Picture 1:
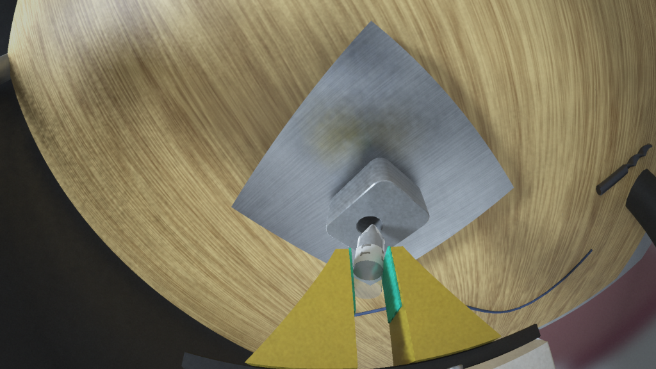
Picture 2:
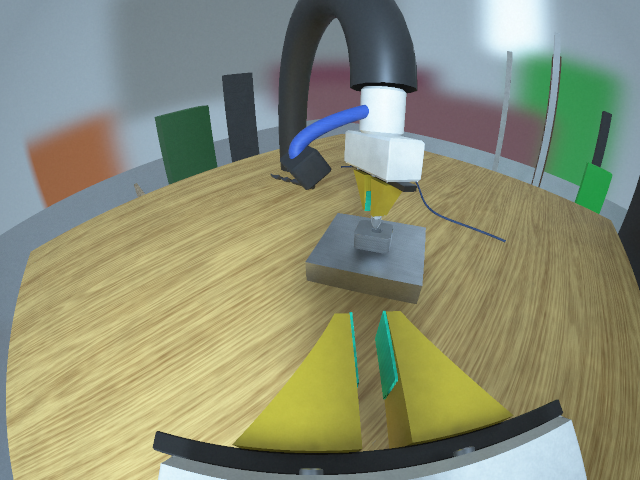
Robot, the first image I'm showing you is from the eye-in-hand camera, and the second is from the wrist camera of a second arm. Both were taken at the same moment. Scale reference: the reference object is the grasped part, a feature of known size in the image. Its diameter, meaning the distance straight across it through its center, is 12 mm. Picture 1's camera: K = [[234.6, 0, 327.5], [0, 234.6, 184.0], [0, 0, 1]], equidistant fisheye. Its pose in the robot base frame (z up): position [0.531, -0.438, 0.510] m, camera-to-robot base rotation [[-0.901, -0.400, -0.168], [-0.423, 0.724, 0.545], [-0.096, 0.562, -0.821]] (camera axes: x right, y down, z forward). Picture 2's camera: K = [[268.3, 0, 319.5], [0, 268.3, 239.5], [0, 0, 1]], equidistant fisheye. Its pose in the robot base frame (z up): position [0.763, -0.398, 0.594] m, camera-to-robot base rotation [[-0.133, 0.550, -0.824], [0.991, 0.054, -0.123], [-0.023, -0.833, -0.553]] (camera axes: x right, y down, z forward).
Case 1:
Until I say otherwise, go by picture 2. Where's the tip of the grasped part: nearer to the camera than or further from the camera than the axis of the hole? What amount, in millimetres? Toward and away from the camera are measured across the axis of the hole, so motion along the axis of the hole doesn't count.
1 mm further

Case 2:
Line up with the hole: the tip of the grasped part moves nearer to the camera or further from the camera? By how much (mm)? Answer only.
1 mm nearer

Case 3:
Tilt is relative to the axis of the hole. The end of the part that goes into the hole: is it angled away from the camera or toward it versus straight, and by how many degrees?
Away from the camera, 9°

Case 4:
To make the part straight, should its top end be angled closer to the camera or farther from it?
It should be angled farther from the camera.
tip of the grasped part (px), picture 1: (372, 226)
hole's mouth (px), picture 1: (369, 226)
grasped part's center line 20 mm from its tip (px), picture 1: (369, 256)
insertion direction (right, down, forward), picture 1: [0.10, -0.56, 0.82]
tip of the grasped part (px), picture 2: (375, 228)
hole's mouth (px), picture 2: (376, 230)
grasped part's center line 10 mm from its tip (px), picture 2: (375, 222)
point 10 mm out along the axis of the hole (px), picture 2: (377, 223)
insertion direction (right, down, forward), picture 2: [0.02, 0.83, 0.55]
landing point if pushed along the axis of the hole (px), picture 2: (375, 229)
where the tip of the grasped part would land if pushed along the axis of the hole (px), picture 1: (372, 224)
